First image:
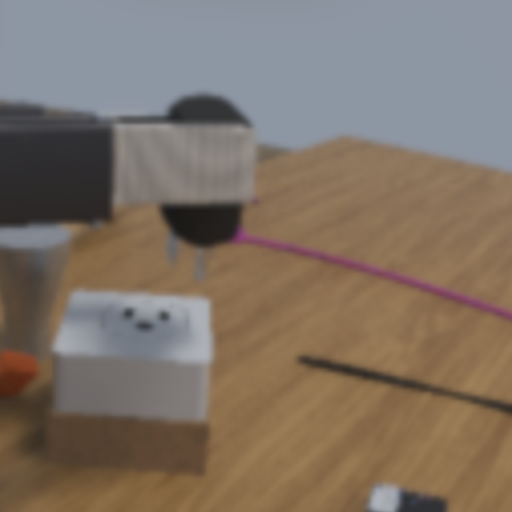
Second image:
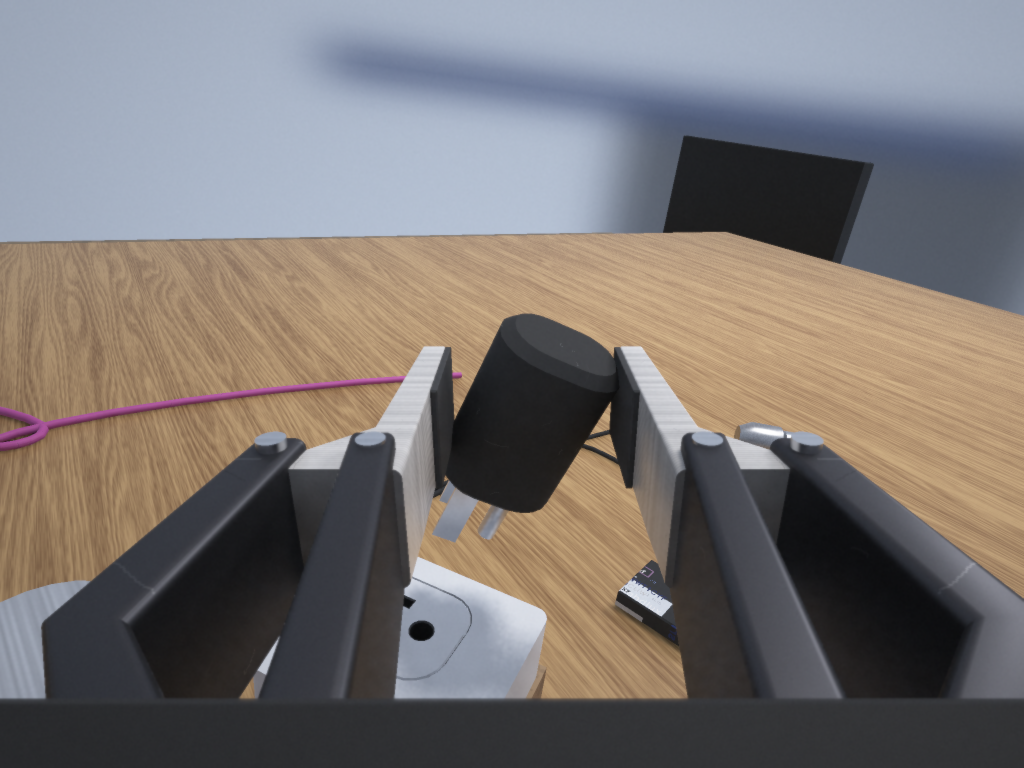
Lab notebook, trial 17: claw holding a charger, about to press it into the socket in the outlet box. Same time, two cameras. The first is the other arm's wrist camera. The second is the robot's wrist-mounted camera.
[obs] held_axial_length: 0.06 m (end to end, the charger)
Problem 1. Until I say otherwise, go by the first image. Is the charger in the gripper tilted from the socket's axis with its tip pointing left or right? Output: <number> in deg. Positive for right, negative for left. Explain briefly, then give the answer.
Tip at [194, 267]
50 mm back along its center line: [207, 142]
If it were straight, that would be at [203, 124]
The difference has a component of 3.8 px right
At about 3.17 px/mm, that's 3.8 / 3.17 = 1.2 mm
Its rear end leans asin(1.2 / 50) = 1° that way, so its tip points left
Answer: -1

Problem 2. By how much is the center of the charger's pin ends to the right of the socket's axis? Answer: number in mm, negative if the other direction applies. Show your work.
Tip at [194, 267], socket at [145, 319]
Gap along the axis ≈ 23.8 mm
Pushed straight in, it lands at [190, 330]
Its miss has a component of 45.1 px right
Scale that way ≈ 2.83 px/mm
Offset = 45.1 / 2.83 = 15.9 mm
Answer: 15.9

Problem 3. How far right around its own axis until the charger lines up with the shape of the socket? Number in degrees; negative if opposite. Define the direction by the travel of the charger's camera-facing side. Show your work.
Across its tip, its midline runs from [175, 270] to [213, 264]
Matched to the socket, that would run from [173, 265] to [215, 269]
So it's rolled about 24° right
Answer: -24

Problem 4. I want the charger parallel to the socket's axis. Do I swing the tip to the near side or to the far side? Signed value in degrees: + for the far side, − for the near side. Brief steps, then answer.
If it were straight, the charger would be seen about 71° from end-on
It's seen about 52° from end-on
Its rear end leans 71 - 52 = 19° to the near side, so its tip points to the far side
Answer: -19

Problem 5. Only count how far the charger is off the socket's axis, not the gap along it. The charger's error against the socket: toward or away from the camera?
Toward

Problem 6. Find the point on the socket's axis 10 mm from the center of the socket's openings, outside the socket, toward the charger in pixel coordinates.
[147, 293]

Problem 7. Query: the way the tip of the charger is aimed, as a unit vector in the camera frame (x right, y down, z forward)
[0.00, 0.68, 0.73]

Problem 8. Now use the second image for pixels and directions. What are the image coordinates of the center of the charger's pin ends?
[464, 526]

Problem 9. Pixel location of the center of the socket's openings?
[402, 621]

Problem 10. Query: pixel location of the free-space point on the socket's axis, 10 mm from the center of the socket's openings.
[404, 592]

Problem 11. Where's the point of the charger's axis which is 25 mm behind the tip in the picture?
[502, 458]

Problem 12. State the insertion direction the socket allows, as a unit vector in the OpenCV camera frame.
[-0.12, 0.91, 0.40]

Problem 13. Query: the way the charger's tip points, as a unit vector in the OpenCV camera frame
[-0.42, 0.78, 0.46]

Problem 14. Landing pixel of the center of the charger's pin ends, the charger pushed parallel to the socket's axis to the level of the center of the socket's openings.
[457, 594]
